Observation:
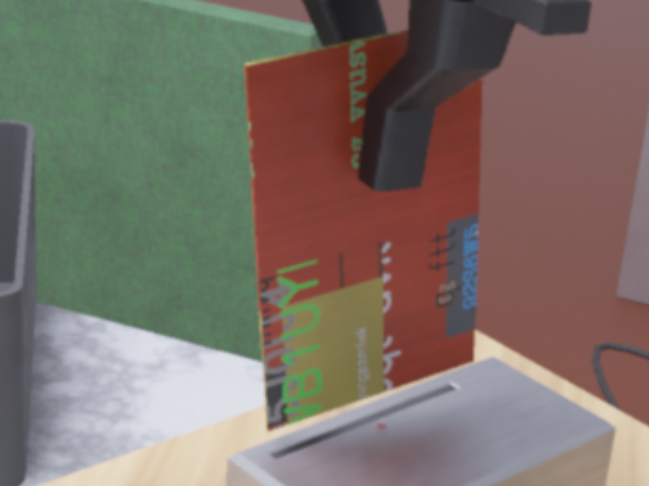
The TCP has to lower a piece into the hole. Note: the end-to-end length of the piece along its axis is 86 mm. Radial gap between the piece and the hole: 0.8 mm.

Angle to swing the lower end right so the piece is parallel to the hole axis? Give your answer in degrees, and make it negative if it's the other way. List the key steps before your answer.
Lower end at [374, 395]
50 mm back along its center line: [371, 199]
If it were straight, that would be at [394, 192]
The difference has a component of 22.1 px left
At about 4.73 px/mm, that's 22.1 / 4.73 = 4.7 mm
Its top leans asin(4.7 / 50) = 5° that way, so its lower end points right
So: -5
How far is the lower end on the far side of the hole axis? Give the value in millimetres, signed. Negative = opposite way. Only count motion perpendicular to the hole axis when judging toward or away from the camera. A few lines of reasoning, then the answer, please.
Lower end at [374, 395], hole at [368, 418]
Gap along the axis ≈ 6.0 mm
Pushed straight in, it lands at [371, 418]
Its miss has a component of 0.5 px away from the camera
Scale that way ≈ 2.23 px/mm
Offset = 0.5 / 2.23 = 0.2 mm
So: 0.2
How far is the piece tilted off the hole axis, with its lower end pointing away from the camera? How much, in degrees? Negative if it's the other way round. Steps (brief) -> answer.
If it were straight, the piece would be seen about 60° from end-on
It's seen about 55° from end-on
Its top leans 60 - 55 = 5° towards the camera, so its lower end points away from the camera
So: 5
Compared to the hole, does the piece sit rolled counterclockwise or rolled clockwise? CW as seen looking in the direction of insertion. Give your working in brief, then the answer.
Across its lower end, its midline runs from [272, 429] to [468, 363]
Matched to the hole, that would run from [285, 441] to [454, 353]
So it's rolled about 12° clockwise
So: Clockwise
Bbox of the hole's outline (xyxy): [269, 382, 458, 458]
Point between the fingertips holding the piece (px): [376, 172]
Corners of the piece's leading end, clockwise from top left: [271, 428], [467, 362], [469, 364], [273, 430]
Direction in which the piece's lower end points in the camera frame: [-0.02, 0.85, 0.52]
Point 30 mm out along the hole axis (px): [380, 301]
